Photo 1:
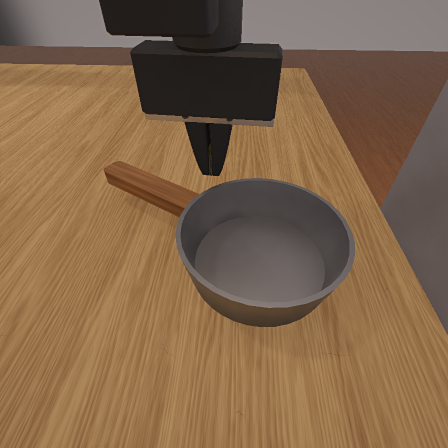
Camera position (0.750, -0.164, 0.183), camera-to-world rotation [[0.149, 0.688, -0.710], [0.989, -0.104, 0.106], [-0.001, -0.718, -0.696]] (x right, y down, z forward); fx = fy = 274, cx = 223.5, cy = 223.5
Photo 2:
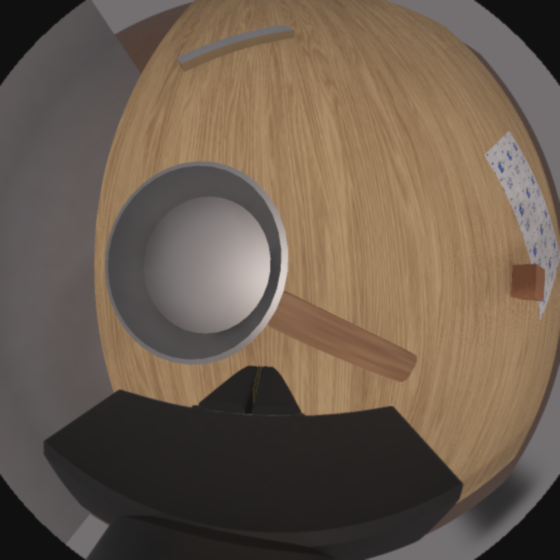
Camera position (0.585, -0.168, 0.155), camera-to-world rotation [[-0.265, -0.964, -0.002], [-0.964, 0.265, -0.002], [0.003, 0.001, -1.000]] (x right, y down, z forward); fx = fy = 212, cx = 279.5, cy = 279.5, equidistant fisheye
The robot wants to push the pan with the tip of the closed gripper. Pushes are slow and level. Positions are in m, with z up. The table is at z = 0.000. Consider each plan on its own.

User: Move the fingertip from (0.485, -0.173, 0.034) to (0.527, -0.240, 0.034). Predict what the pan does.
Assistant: It slides, and turns counterclockwise by about 15° (seen from above).

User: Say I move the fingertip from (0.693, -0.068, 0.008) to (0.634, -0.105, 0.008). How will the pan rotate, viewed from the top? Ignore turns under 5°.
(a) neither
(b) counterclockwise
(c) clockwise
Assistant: a

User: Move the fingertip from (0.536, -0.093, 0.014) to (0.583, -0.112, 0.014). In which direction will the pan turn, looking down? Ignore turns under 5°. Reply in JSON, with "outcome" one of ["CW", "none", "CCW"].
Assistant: {"outcome": "none"}
